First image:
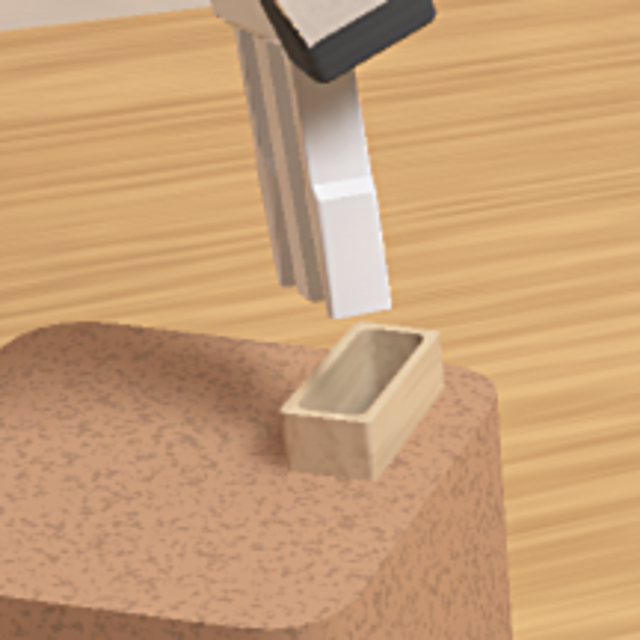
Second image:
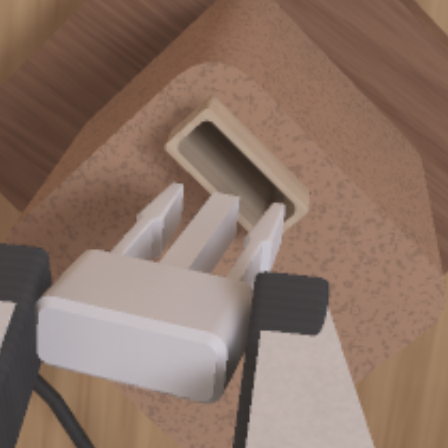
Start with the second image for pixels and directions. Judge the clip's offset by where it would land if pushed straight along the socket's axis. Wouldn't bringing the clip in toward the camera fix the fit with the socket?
Yes

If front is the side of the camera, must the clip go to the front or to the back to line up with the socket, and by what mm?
To the front, 2.2 mm.

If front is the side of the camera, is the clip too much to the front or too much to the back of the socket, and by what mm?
Too much to the back, 2.2 mm.

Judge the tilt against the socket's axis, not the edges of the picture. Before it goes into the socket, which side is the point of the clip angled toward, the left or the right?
It's angled toward the right.

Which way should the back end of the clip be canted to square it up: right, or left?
It should be canted right.

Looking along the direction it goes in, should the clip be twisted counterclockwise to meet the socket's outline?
No.
